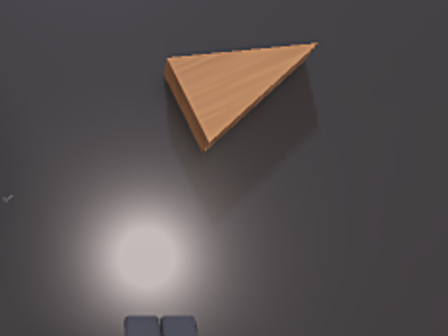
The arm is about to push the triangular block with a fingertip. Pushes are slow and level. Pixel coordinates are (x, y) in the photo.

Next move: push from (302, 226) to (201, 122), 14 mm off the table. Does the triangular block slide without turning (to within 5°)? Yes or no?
No
